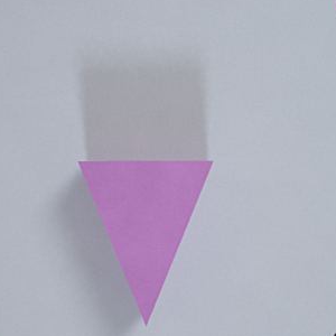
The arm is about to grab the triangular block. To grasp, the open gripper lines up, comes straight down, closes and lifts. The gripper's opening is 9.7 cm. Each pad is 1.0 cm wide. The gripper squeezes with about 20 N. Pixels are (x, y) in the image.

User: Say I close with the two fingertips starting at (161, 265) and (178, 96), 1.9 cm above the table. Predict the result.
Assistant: A finger hits the triangular block on the way in.
